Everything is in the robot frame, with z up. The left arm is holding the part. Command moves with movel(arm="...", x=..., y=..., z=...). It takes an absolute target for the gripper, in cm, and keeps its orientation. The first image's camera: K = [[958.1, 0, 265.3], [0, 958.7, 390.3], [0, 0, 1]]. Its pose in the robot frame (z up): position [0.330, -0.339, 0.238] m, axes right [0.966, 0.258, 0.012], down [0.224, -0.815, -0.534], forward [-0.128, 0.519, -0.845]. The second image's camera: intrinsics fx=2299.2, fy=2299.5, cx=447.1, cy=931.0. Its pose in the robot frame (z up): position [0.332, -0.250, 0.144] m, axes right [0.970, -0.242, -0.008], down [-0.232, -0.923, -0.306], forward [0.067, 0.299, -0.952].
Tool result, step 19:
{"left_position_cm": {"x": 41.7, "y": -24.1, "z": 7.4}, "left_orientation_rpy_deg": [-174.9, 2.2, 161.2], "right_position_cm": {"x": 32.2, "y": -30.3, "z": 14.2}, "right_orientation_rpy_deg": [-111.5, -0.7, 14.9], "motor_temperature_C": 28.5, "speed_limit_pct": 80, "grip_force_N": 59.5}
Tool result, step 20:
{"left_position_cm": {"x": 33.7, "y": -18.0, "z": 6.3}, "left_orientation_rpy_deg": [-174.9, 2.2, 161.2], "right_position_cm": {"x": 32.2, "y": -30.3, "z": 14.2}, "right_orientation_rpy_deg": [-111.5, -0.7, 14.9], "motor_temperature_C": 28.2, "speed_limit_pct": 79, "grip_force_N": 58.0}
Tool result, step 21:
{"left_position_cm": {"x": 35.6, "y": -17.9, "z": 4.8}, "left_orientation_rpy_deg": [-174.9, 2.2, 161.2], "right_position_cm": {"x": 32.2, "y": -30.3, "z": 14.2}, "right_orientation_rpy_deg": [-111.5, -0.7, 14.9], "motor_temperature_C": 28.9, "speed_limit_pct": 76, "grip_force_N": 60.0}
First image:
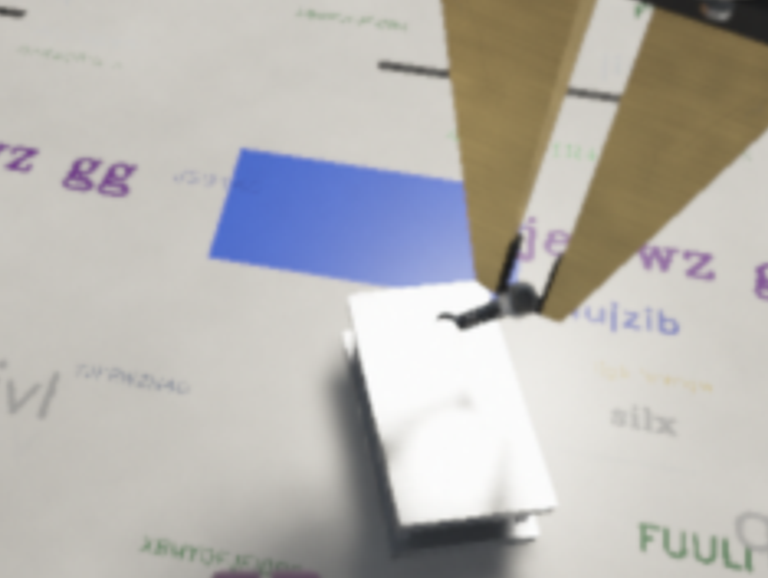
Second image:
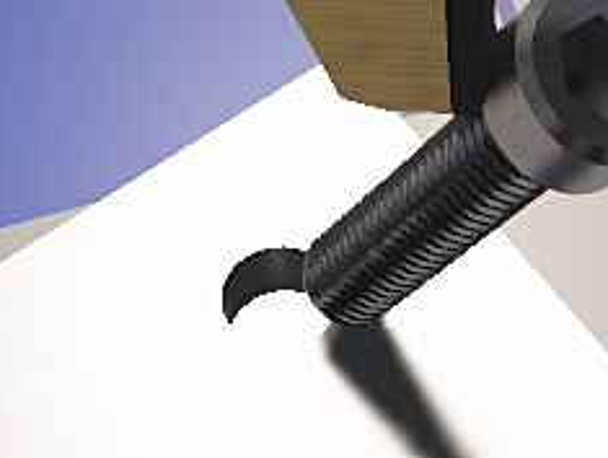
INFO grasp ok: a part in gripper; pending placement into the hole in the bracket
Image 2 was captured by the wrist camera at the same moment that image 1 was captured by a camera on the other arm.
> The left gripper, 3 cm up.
movel(arm="left", x=35.6, y=-17.9, z=7.8)
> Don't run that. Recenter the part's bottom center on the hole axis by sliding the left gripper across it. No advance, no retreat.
movel(arm="left", x=35.2, y=-17.7, z=4.8)
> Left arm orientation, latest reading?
[-174.9, 2.2, 161.2]
